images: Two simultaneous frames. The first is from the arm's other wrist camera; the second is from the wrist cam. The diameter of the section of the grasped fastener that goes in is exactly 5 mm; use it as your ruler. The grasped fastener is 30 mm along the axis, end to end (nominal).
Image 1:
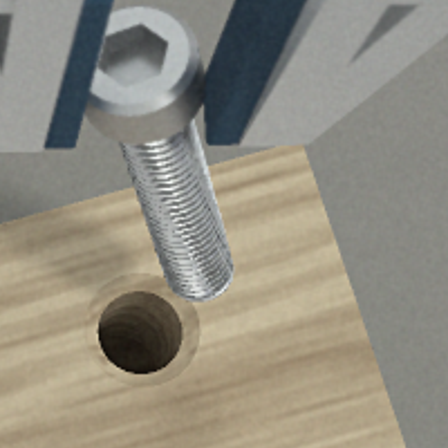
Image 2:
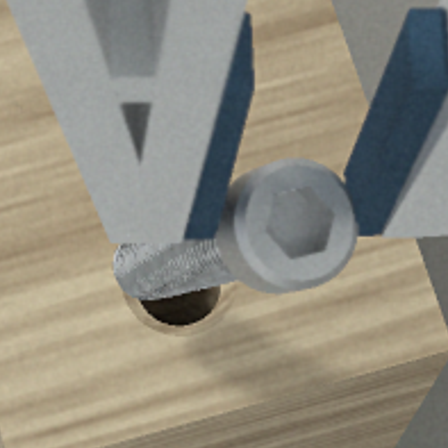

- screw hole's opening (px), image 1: (141, 329)
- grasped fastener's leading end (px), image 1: (200, 272)
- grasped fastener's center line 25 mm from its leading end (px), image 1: (145, 96)
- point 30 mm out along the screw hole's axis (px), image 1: (194, 233)
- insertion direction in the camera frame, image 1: [0.00, 0.23, 0.97]
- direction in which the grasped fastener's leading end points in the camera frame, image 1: [0.26, 0.44, 0.86]
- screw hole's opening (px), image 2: (179, 280)
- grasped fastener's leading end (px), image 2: (144, 266)
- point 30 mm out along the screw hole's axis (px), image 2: (210, 128)
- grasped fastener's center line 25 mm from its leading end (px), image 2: (270, 231)
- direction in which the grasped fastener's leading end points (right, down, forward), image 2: [-0.25, 0.05, 0.97]
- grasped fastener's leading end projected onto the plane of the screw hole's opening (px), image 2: (138, 308)
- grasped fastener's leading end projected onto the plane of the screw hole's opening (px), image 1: (182, 301)

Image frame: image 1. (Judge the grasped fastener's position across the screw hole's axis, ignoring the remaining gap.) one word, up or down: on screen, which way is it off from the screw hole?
up

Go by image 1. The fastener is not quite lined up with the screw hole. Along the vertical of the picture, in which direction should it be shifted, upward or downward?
Downward

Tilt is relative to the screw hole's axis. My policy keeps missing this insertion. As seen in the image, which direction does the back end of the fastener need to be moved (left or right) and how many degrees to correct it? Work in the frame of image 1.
Right, 15 degrees

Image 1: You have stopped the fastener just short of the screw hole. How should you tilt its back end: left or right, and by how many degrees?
Right, 15°

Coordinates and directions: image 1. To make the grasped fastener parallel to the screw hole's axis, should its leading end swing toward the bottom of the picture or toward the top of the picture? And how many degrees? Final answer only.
up, 13°

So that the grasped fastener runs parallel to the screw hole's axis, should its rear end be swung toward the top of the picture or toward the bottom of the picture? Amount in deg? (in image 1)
down, 13°
